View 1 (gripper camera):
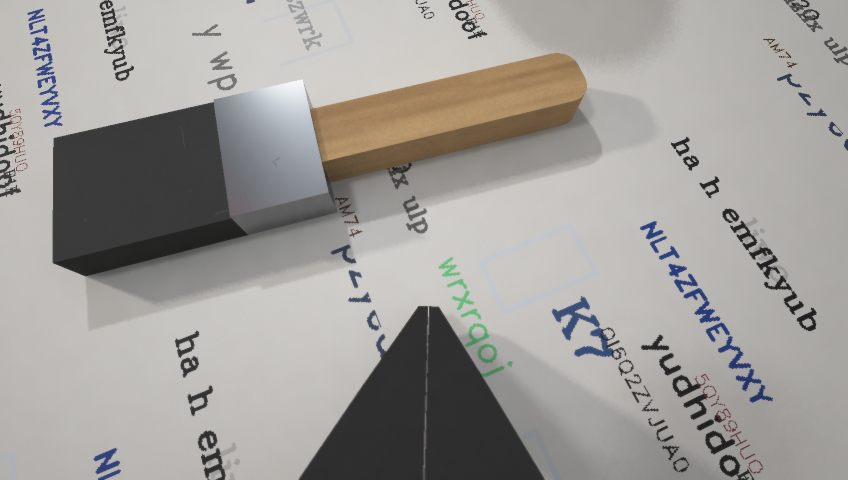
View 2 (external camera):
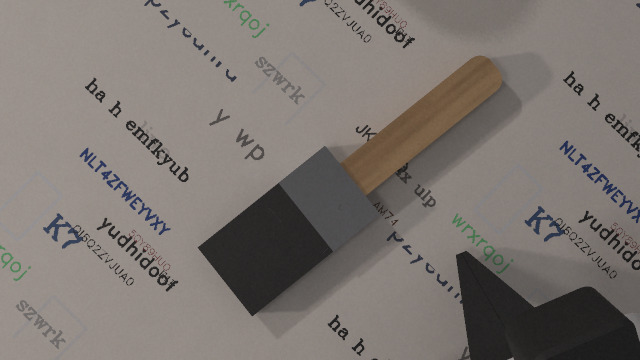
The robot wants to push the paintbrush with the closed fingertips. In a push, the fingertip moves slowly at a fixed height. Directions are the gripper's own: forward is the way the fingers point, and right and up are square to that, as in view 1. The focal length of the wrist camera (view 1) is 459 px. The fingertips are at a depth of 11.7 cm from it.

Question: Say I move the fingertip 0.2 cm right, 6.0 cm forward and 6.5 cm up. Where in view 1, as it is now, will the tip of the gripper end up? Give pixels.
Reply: (441, 51)

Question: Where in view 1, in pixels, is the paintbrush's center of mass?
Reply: (301, 150)

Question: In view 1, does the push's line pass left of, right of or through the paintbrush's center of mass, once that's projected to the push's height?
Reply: Right of it

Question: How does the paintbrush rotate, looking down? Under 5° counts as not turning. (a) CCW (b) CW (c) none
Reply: a

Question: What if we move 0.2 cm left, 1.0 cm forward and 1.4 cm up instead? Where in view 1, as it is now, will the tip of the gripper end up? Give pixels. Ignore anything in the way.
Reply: (421, 257)

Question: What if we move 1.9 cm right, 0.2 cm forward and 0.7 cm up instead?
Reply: (502, 296)
